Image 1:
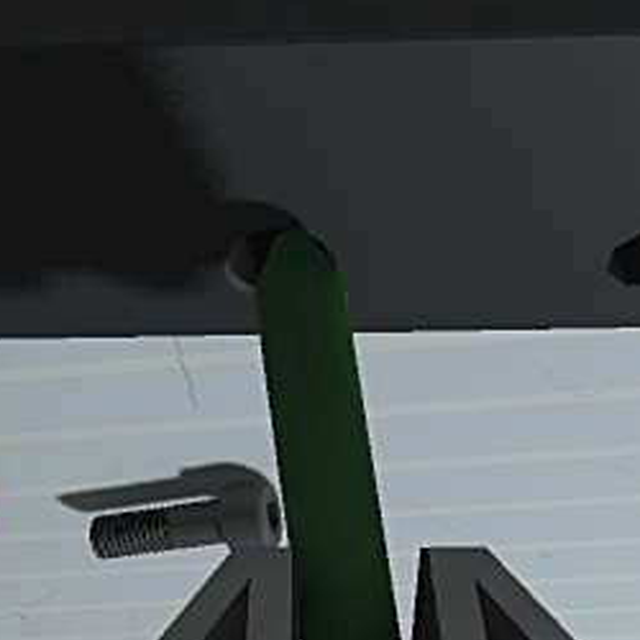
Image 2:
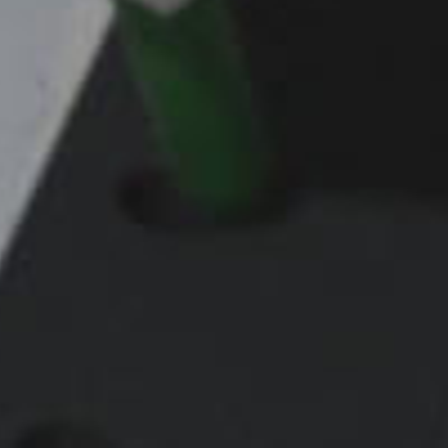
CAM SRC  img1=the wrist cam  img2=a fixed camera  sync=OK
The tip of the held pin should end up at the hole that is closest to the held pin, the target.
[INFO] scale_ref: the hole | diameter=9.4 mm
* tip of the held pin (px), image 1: (291, 236)
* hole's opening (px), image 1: (279, 266)
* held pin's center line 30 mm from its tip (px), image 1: (341, 575)
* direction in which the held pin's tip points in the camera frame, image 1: [-0.14, -0.96, 0.24]
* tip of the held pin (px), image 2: (238, 212)
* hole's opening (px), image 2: (180, 195)
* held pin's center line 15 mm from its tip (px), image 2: (189, 67)
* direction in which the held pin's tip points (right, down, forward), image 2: [0.28, 0.73, 0.63]
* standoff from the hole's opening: 1 mm
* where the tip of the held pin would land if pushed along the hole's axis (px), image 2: (237, 219)
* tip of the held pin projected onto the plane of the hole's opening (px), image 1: (291, 231)
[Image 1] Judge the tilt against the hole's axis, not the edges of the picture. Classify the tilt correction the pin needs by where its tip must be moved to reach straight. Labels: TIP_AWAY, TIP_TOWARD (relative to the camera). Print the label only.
TIP_AWAY
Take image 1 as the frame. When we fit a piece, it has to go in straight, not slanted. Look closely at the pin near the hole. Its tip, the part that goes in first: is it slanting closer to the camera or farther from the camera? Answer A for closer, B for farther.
A
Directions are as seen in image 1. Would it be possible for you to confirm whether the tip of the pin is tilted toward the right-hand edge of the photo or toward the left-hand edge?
It is tilted toward the left-hand edge.
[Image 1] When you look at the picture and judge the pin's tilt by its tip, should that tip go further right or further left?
The tip should go further right.
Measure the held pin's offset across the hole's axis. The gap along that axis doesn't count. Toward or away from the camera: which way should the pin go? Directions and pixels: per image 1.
Away from the camera
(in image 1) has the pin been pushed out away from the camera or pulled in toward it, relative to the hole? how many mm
pulled in toward the camera, 5 mm
